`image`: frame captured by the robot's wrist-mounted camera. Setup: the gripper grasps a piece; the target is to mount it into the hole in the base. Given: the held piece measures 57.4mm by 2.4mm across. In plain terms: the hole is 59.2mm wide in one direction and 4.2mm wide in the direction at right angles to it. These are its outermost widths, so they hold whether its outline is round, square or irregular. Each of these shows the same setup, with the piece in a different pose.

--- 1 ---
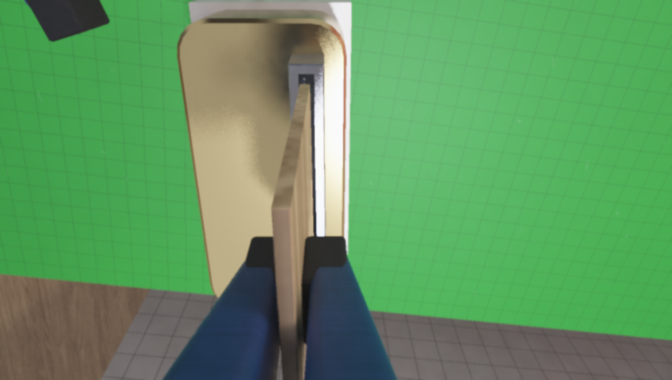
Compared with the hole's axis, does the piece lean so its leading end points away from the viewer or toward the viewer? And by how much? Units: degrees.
0°
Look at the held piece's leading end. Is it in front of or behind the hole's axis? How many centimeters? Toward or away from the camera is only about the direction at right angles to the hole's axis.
0.00 cm
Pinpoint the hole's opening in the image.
[308, 177]

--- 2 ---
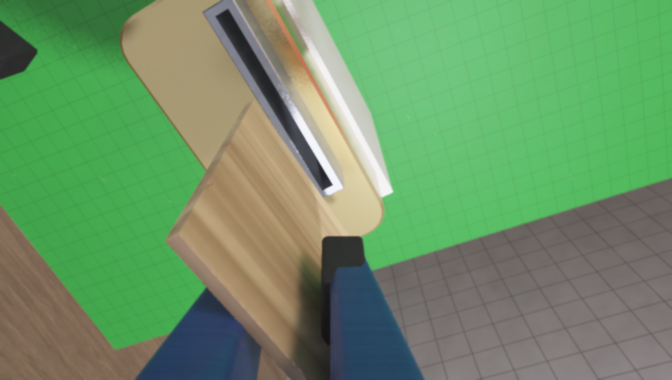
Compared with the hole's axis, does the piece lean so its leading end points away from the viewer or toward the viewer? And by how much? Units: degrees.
0°
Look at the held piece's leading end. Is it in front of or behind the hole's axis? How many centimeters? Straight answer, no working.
Behind, 1.53 cm
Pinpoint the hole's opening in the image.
[279, 107]

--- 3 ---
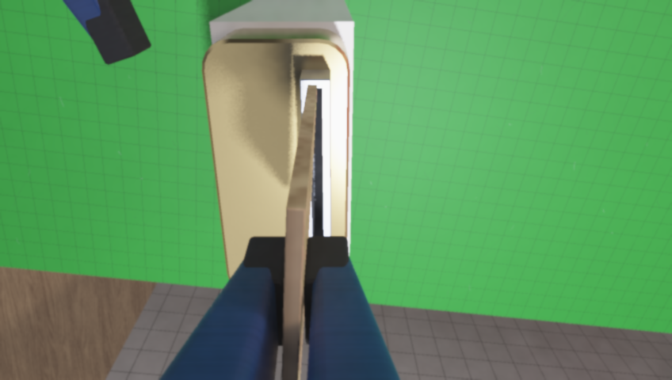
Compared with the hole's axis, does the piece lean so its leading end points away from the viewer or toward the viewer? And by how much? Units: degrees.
0°
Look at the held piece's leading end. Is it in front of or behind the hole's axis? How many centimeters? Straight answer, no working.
In front, 0.77 cm
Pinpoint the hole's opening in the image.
[317, 177]

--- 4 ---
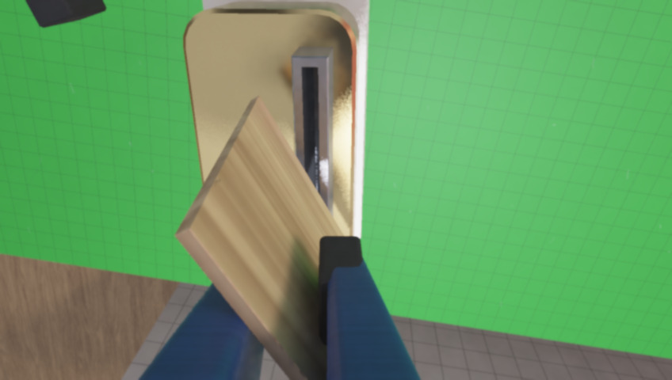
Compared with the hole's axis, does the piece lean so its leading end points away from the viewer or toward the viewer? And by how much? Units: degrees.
Away, 1°
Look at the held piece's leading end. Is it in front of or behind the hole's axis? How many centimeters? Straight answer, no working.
Behind, 0.27 cm
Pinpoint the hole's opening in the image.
[312, 175]

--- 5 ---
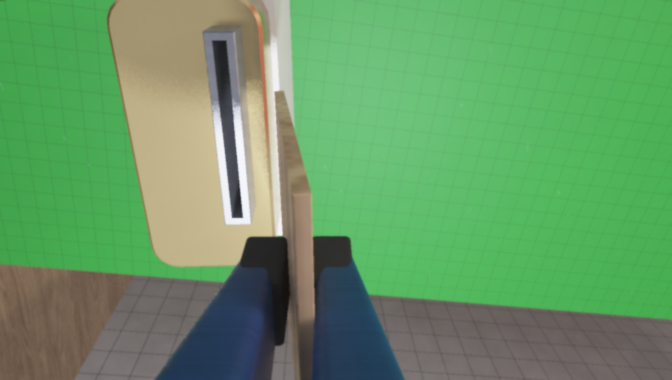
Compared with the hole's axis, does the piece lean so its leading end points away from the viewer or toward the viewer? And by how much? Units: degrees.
Away, 4°
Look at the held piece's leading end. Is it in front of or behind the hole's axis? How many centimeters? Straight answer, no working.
Behind, 0.09 cm
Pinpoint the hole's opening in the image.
[229, 137]

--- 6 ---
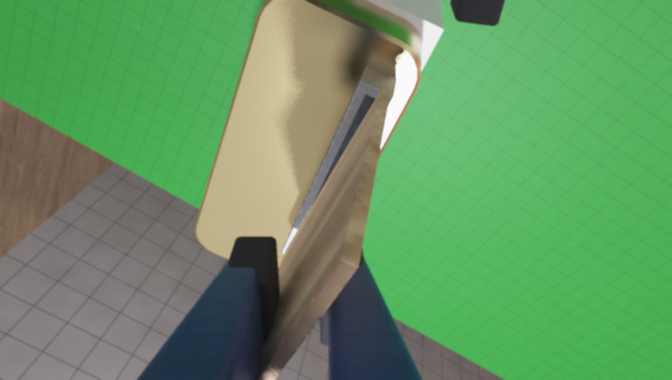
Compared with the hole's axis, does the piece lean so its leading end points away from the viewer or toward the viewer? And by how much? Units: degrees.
Away, 1°
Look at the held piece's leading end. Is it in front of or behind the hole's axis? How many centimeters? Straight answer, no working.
In front, 0.65 cm
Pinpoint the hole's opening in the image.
[329, 185]

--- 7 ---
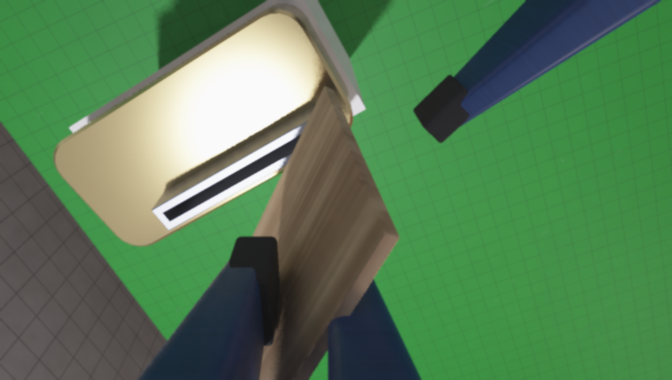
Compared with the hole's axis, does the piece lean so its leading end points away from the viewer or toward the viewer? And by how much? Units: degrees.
Toward, 1°
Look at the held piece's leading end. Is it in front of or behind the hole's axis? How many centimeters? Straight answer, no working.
In front, 1.33 cm
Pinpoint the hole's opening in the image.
[238, 176]
